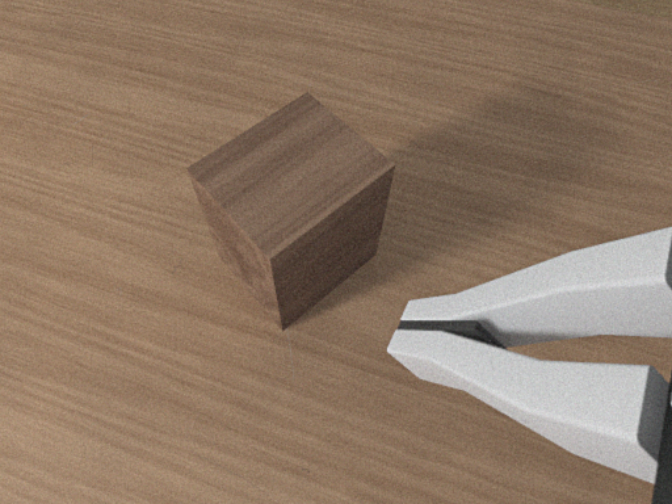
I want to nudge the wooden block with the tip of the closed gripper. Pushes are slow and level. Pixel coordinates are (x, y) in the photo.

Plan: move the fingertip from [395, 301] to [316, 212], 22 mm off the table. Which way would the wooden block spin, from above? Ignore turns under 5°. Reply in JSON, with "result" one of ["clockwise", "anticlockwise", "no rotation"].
{"result": "anticlockwise"}
